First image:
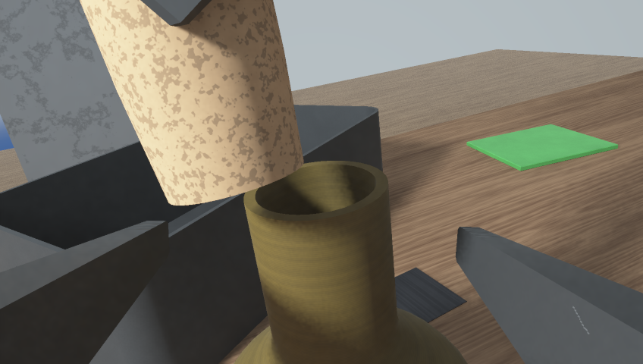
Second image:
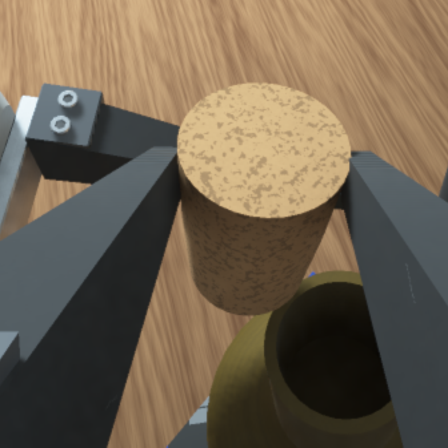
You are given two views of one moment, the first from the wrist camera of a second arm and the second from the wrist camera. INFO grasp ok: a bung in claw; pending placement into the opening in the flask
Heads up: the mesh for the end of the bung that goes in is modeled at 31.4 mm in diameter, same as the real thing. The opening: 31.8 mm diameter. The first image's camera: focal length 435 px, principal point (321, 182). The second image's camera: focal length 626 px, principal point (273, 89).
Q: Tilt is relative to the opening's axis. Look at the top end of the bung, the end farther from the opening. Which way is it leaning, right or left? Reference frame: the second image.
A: Right
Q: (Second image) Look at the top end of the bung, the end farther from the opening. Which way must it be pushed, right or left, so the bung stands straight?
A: Left
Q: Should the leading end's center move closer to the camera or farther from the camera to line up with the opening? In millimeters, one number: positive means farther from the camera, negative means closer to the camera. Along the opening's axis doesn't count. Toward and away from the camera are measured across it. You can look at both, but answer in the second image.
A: -17.4
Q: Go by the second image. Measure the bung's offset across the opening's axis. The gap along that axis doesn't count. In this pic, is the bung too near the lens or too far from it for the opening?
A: Too far
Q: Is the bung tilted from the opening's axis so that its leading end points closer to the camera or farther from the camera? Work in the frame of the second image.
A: closer
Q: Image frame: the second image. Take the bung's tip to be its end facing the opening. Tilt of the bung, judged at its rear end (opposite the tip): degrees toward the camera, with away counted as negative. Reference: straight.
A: -6°
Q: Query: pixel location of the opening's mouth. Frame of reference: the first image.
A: (315, 186)
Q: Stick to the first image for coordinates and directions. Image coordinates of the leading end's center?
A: (237, 179)
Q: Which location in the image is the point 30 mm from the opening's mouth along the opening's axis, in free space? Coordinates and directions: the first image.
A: (299, 70)
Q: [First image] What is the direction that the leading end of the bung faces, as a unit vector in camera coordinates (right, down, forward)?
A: [0.25, 0.94, 0.23]
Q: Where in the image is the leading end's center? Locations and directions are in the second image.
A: (247, 260)
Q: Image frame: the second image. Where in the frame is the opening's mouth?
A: (342, 345)
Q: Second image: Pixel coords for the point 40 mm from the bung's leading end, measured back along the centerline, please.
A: (263, 156)
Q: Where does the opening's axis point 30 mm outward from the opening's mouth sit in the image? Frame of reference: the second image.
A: (347, 301)
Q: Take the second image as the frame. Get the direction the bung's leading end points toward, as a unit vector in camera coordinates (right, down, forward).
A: [-0.11, 0.71, 0.70]
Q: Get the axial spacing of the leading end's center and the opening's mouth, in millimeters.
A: 13.4 mm
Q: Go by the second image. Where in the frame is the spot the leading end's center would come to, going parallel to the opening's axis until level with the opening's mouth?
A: (251, 282)
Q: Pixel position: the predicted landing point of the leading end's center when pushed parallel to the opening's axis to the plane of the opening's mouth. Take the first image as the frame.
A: (249, 237)
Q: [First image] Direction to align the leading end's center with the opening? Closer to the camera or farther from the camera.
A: farther
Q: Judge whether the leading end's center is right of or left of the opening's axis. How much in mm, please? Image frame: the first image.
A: left, 17.1 mm
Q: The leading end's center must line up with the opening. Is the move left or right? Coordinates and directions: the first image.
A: right
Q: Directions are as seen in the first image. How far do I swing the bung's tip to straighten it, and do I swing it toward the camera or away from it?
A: 9°, away from the camera
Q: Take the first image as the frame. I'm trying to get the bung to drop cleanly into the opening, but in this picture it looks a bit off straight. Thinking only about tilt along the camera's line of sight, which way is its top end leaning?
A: Away from the camera
